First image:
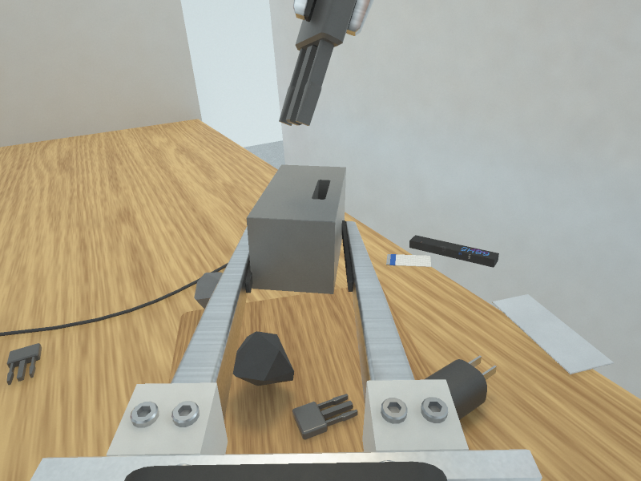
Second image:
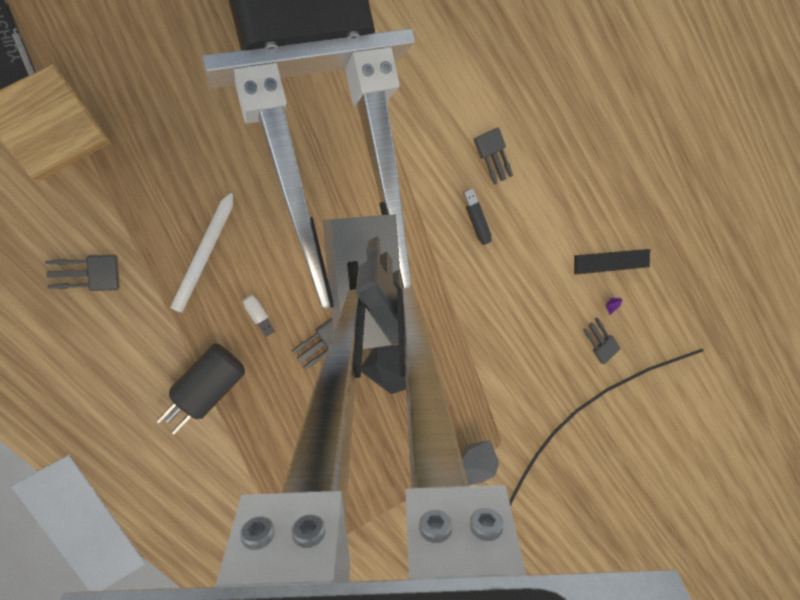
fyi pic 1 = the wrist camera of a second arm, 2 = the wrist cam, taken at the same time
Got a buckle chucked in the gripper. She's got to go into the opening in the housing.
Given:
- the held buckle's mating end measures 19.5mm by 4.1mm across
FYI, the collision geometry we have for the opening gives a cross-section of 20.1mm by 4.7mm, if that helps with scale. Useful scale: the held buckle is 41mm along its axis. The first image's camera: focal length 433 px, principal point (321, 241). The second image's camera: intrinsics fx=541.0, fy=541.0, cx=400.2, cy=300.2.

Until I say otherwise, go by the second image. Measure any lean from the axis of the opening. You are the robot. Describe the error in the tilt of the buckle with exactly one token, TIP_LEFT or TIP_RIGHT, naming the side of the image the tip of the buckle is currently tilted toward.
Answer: TIP_RIGHT
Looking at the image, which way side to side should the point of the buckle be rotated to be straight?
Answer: Left
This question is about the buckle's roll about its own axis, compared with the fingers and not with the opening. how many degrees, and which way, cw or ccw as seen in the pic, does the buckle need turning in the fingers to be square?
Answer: 27° cw
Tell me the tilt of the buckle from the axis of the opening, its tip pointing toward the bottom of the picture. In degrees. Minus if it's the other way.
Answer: -22
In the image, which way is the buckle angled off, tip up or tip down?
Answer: Tip up
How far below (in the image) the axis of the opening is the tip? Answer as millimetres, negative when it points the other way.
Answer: -13
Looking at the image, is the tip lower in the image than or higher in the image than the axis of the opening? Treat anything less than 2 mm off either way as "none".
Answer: higher
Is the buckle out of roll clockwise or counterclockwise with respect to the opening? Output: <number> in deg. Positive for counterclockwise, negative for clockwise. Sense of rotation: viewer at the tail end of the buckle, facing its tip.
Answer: +28
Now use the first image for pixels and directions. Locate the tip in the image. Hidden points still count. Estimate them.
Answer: (293, 123)
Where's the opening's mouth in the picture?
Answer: (321, 189)
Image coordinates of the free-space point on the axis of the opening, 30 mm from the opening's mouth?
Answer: (322, 101)
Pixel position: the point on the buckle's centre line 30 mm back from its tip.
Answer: (323, 25)
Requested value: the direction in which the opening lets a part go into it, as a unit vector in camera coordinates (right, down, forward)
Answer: [-0.01, 0.89, 0.45]
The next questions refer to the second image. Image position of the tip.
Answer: (384, 257)
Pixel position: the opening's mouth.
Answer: (354, 285)
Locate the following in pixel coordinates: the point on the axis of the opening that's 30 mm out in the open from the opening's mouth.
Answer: (370, 294)
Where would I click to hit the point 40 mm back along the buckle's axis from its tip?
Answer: (384, 314)
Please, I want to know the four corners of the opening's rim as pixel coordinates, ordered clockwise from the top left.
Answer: (346, 261), (358, 260), (362, 308), (351, 310)
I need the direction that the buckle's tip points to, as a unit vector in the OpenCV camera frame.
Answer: [-0.02, -0.50, 0.86]
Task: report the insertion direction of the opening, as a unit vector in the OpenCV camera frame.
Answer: [-0.27, -0.14, 0.95]
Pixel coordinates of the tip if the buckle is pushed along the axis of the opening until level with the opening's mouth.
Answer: (369, 253)
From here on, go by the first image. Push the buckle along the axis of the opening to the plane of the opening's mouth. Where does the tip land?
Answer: (295, 200)
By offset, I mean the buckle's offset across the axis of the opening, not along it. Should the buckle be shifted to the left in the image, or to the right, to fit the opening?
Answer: It should be shifted to the right.
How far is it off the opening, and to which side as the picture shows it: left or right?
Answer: 9 mm to the left
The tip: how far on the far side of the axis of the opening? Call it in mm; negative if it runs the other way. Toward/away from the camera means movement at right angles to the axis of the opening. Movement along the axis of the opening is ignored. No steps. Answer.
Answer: -11
